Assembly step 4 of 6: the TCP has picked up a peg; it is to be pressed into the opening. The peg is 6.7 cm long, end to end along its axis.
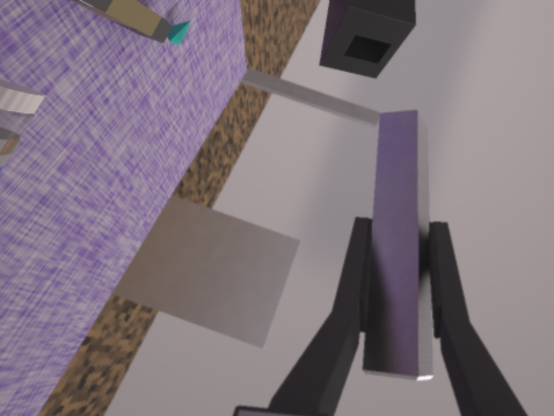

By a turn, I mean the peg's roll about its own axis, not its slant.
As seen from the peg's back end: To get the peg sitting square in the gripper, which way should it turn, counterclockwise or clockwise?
clockwise
